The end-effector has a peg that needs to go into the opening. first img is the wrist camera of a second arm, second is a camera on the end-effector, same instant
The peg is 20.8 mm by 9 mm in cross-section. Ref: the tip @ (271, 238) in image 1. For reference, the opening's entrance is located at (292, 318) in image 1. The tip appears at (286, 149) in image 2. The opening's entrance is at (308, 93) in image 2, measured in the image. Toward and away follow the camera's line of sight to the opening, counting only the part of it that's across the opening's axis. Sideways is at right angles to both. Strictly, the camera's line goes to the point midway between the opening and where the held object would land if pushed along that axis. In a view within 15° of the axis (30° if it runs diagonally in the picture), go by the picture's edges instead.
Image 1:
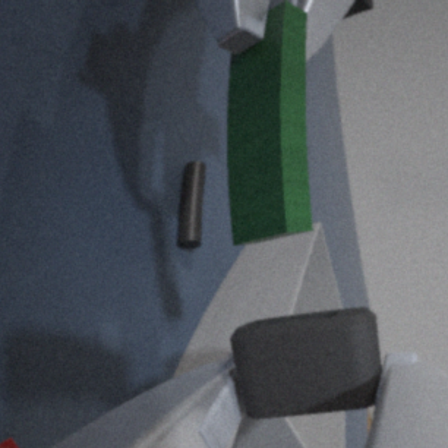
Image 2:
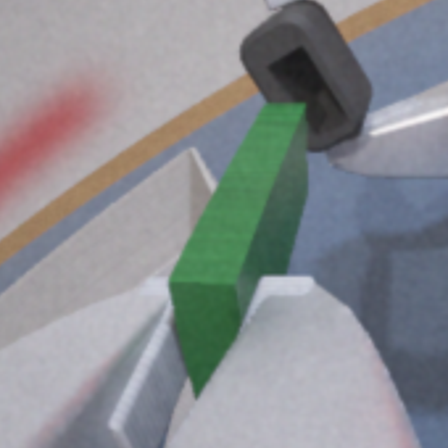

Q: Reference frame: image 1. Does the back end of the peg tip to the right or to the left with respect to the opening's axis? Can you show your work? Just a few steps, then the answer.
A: Tip at (271, 238)
50 mm back along its center line: (265, 63)
If it were straight, that would be at (271, 66)
The difference has a component of 5.9 px to the left
At about 3.65 px/mm, that's 5.9 / 3.65 = 1.6 mm
Its back end leans asin(1.6 / 50) = 2° that way, so its tip points to the right
Answer: Left

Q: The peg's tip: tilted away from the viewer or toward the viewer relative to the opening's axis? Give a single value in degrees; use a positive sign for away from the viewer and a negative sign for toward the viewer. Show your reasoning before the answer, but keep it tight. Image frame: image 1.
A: If it were straight, the peg would be seen about 97° from end-on
It's seen about 94° from end-on
Its back end leans 97 - 94 = 3° toward the viewer, so its tip points away from the viewer
Answer: 3

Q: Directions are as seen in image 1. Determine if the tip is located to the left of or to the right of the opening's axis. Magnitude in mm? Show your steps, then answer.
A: Tip at (271, 238), opening at (292, 318)
Gap along the axis ≈ 20.3 mm
Pushed straight in, it lands at (279, 318)
Its miss has a component of 12.9 px to the left
Scale that way ≈ 3.96 px/mm
Offset = 12.9 / 3.96 = 3.3 mm
Answer: 3.3 mm left

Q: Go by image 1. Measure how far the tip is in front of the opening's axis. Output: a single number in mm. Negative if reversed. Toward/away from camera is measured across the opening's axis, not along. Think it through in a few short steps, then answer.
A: Image 1: tip at (271, 238), opening at (292, 318)
Image 2: tip at (286, 149), opening at (308, 93)
Let g be the gap along the axis, d the offset away from image 1's camera, and s the offset to the right in image 1
s ≈ -3.2 mm
In image 1 it looks 20.8 mm out along the axis: 0.99 g + 0.11 d = 20.8
In image 2 it looks 12.8 mm out along the axis: 0.37 g + 0.9 d - 0.21 s = 12.8
Solving: g = 20.4 mm, d = 5.1 mm
Answer: -5.1

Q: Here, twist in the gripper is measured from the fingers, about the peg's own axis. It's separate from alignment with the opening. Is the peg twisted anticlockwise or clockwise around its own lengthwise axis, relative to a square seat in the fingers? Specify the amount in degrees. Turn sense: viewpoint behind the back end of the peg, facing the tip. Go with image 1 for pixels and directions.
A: 5° clockwise

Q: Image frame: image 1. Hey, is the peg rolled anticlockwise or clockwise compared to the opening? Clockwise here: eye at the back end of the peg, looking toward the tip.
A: Clockwise

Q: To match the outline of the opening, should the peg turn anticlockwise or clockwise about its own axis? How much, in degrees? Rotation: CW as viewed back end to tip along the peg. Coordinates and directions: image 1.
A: 31° anticlockwise
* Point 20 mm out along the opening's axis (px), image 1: (284, 235)
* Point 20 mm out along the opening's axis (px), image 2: (291, 123)
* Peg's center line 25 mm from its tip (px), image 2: (265, 203)
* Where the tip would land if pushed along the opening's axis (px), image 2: (304, 116)

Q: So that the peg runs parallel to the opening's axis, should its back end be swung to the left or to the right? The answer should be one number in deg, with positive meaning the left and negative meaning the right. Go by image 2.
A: 2

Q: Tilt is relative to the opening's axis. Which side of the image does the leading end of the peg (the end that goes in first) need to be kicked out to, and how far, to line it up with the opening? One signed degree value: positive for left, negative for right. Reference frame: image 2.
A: -2°

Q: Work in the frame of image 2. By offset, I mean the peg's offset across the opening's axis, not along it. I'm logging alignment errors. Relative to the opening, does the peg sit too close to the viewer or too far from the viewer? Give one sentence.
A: It sits too far from the viewer.
